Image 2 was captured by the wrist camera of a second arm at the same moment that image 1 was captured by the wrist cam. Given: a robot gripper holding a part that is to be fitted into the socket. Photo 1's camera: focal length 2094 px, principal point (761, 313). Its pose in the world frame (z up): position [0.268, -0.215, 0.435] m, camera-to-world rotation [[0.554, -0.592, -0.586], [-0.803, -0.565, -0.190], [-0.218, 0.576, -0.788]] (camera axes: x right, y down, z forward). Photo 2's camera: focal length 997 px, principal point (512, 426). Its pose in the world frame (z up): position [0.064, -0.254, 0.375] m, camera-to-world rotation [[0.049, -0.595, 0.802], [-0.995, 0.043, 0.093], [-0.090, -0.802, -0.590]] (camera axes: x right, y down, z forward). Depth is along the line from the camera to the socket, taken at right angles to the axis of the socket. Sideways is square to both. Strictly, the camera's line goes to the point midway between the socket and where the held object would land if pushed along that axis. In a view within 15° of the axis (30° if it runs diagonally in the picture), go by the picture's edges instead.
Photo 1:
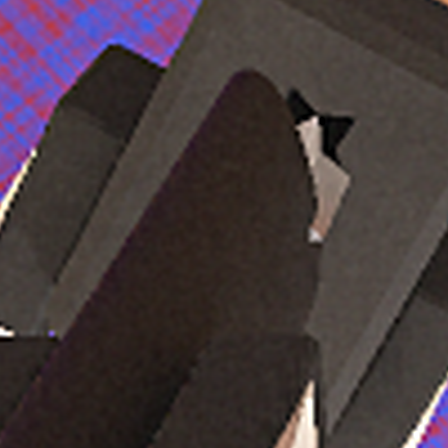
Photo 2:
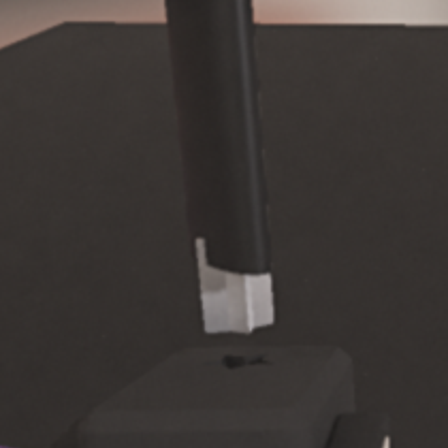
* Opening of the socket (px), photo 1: (301, 142)
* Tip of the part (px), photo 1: (290, 161)
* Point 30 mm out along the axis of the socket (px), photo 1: (218, 284)
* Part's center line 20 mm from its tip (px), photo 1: (229, 278)
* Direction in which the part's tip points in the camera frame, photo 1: [-0.01, -0.44, 0.90]
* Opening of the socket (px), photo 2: (239, 361)
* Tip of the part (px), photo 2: (236, 325)
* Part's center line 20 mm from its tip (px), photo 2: (220, 155)
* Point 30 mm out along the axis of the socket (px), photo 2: (217, 103)
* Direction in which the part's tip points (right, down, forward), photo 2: [-0.01, 0.93, 0.36]
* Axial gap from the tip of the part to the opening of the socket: 4.4 mm
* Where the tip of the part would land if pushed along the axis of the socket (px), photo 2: (239, 361)
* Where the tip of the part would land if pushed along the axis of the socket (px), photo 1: (300, 143)

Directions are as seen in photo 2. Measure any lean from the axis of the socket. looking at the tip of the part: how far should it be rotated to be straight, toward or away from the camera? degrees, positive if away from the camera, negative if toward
-5°

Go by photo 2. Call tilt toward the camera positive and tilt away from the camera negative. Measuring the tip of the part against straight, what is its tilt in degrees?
-5°
